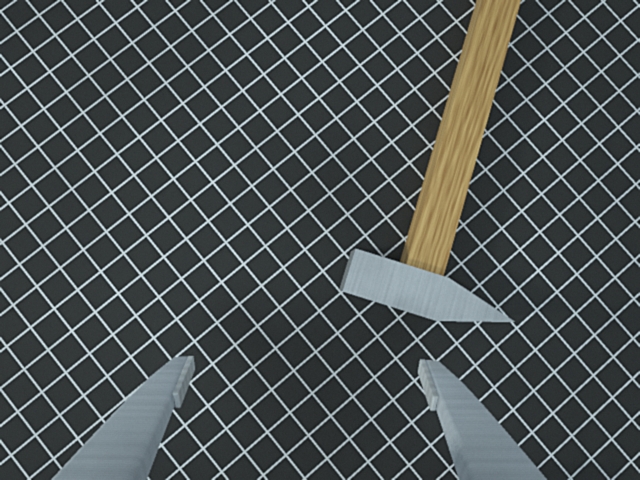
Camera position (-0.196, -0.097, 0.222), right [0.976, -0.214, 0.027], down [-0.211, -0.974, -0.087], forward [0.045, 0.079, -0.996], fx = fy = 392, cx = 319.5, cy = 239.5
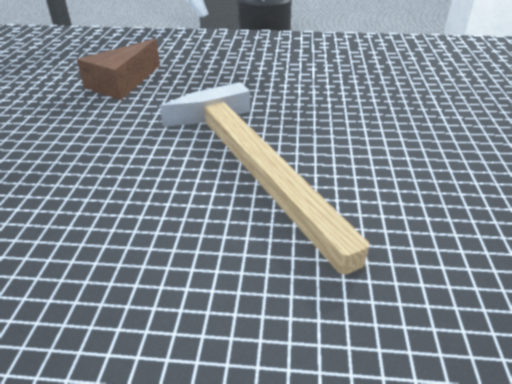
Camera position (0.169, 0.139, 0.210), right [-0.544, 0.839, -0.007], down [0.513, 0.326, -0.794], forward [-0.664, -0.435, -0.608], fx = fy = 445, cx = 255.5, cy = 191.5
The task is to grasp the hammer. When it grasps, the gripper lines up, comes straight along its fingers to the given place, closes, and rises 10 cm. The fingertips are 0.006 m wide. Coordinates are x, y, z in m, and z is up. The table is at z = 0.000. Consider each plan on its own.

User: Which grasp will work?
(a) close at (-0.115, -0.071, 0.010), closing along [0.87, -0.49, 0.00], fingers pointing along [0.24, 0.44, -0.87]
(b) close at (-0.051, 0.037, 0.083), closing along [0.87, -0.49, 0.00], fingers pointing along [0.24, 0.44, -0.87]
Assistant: (a)
